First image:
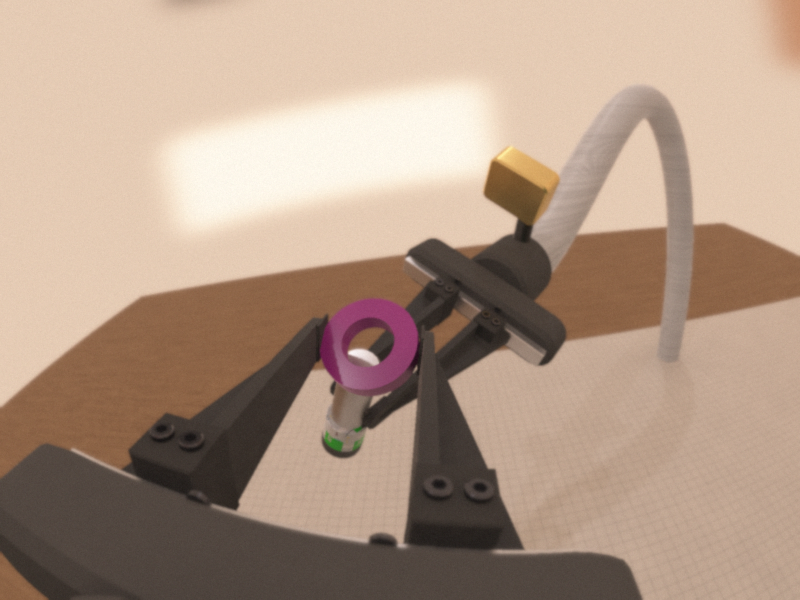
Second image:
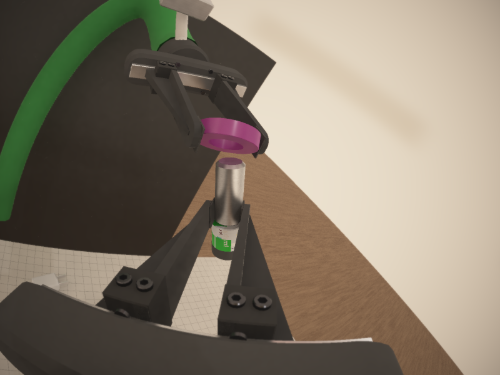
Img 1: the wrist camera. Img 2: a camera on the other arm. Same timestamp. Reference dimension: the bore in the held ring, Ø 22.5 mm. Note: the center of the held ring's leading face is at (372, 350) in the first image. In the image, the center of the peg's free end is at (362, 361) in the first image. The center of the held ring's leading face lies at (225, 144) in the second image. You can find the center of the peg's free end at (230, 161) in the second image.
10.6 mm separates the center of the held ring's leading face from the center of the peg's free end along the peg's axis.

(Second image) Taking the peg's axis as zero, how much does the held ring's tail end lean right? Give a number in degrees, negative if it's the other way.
8
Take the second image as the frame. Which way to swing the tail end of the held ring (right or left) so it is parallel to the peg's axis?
left
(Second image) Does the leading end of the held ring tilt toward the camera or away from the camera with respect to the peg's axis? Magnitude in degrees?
toward, 30°
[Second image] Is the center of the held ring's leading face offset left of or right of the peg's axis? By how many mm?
left, 3.6 mm
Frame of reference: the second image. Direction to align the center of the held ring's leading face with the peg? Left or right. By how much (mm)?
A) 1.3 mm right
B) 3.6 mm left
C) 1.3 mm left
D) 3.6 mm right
D
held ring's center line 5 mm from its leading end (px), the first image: (370, 346)
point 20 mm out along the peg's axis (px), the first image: (370, 330)
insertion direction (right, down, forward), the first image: [-0.24, 0.76, 0.60]
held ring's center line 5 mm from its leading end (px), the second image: (227, 137)
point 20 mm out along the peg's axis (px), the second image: (232, 130)
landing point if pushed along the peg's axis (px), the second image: (225, 160)
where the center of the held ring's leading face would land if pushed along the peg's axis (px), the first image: (368, 366)
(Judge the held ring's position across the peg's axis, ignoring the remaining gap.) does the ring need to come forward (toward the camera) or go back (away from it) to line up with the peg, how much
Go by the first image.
back, 1.9 mm
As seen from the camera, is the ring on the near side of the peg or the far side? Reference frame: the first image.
near
